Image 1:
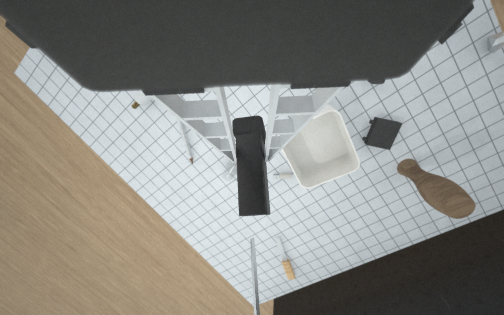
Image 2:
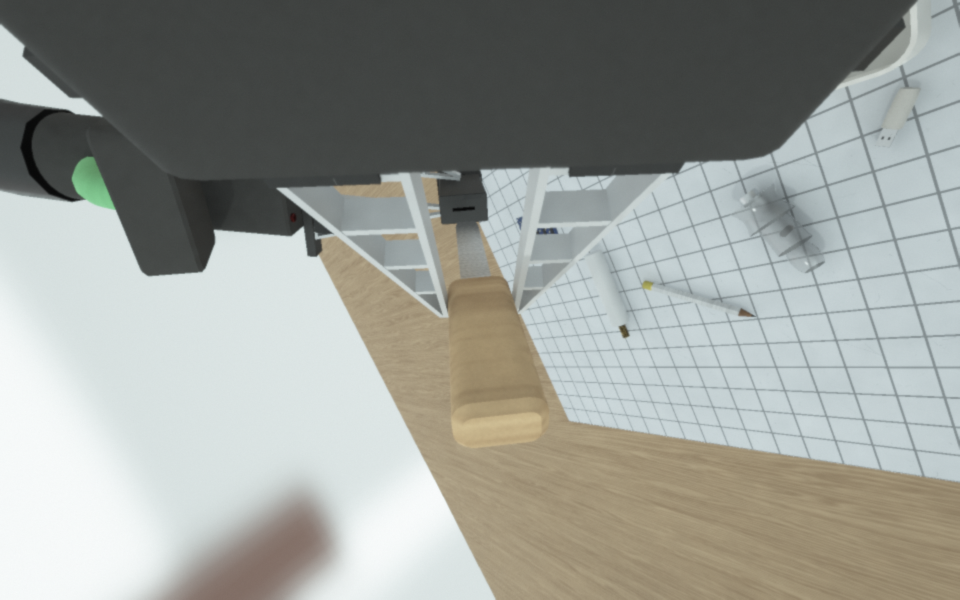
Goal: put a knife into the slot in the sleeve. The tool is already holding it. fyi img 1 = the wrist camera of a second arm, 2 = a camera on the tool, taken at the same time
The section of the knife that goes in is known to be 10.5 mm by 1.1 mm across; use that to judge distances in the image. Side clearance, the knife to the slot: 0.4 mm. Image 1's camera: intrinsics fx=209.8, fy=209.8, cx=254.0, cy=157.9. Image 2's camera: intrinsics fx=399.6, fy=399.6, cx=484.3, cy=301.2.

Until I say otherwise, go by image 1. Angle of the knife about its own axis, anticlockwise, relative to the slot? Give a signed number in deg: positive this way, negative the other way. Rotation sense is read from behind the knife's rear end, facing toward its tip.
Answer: 0.0

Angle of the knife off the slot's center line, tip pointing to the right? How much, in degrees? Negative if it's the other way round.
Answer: -0.3

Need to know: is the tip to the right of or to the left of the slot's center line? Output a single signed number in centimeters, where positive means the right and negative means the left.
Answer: -0.29

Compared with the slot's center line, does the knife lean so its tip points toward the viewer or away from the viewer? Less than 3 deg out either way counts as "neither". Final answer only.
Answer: neither
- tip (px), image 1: [252, 238]
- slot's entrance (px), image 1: [256, 215]
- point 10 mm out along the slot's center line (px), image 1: [257, 234]
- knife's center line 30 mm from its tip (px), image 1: [256, 301]
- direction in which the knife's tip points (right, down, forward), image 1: [-0.07, -0.96, 0.27]
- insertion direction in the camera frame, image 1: [-0.07, -0.96, 0.27]
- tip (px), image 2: [466, 222]
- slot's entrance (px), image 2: [463, 209]
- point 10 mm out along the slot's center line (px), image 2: [464, 215]
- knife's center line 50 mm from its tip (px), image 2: [473, 264]
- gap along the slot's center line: 1.19 cm
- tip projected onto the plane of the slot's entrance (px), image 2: [464, 214]
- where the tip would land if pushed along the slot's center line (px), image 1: [251, 215]

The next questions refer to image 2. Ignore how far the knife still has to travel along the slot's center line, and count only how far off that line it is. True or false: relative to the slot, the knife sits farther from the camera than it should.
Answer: True

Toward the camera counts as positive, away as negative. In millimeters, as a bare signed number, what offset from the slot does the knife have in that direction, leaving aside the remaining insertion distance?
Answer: -3.0
